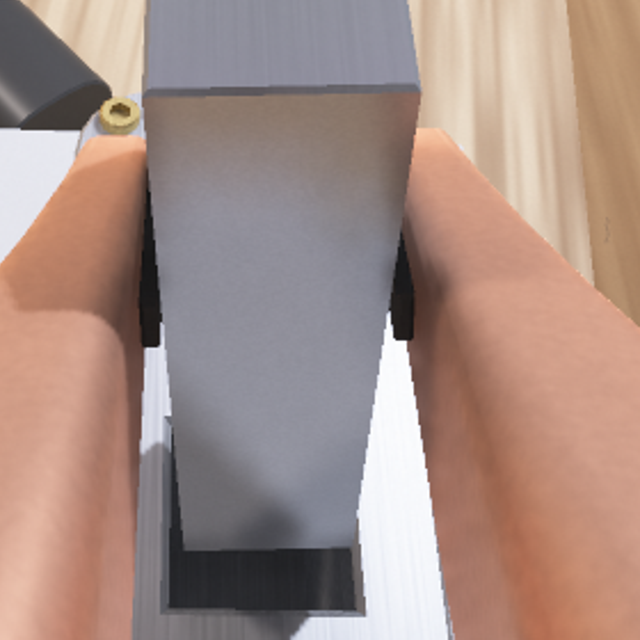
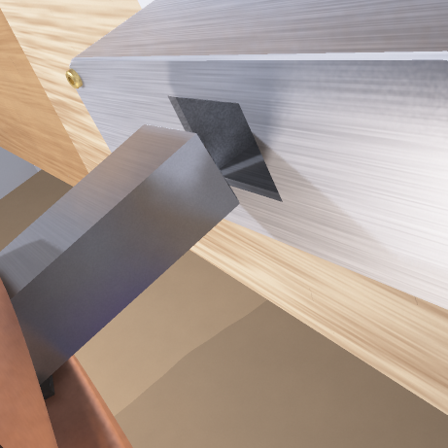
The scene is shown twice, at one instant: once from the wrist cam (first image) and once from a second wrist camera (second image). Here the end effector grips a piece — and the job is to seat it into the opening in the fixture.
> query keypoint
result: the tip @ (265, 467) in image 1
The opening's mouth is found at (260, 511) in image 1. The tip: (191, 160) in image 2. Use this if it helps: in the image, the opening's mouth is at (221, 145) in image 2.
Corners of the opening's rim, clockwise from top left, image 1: (171, 423), (342, 426), (357, 607), (168, 605)
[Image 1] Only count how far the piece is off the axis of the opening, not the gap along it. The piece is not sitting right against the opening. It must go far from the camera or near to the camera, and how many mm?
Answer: Near to the camera, by 2.1 mm.
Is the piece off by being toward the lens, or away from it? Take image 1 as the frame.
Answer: Away from the lens, 2.1 mm.
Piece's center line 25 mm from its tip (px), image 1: (267, 347)
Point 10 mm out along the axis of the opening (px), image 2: (178, 178)
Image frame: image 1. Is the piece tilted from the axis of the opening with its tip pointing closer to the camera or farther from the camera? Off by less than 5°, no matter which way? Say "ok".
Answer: ok
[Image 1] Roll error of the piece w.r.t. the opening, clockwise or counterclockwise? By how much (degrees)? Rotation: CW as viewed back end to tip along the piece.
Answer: 0°
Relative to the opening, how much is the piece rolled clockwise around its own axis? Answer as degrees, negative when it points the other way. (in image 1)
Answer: 0
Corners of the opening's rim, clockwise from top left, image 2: (171, 99), (237, 107), (277, 197), (209, 176)
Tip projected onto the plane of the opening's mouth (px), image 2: (213, 143)
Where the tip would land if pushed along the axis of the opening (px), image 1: (260, 490)
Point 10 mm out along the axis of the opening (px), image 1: (270, 468)
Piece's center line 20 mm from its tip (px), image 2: (111, 232)
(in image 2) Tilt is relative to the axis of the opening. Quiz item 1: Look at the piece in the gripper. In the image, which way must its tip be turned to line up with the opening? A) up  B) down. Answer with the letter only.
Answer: B
